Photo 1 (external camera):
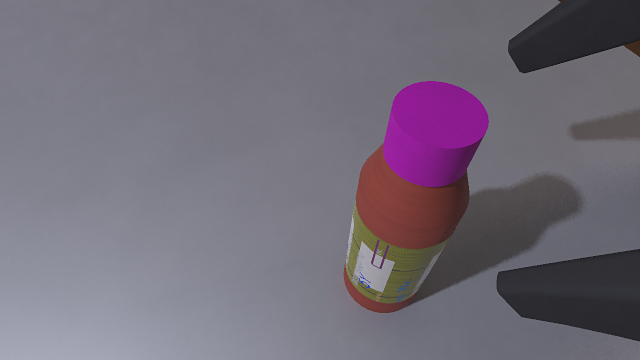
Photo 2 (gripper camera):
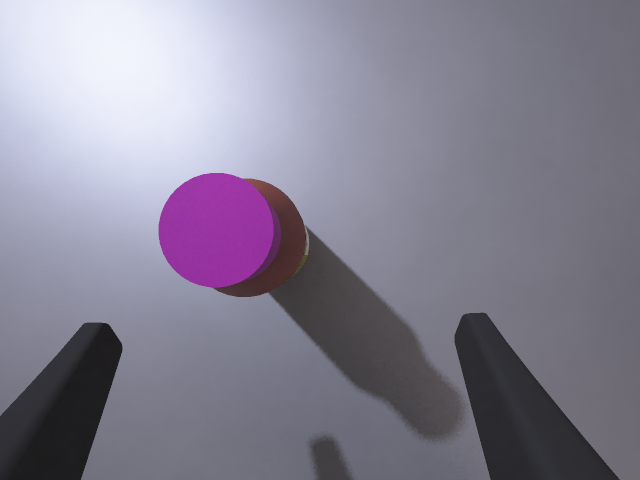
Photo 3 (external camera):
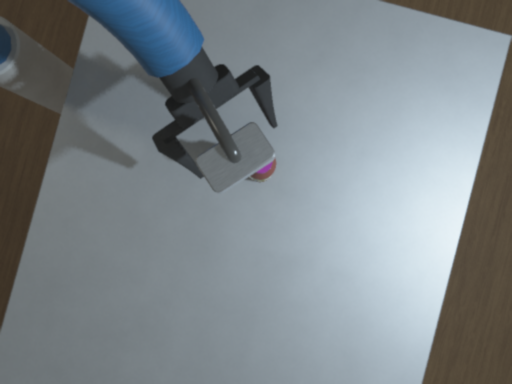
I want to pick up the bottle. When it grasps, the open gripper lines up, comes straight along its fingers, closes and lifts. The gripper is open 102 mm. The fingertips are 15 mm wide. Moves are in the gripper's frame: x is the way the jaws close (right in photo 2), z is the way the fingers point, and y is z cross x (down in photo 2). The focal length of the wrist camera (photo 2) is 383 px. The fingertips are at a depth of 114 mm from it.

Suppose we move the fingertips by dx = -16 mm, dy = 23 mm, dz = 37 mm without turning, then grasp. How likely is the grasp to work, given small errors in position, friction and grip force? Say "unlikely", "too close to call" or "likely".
unlikely

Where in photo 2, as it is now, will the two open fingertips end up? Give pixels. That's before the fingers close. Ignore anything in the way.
(131, 290) and (379, 284)
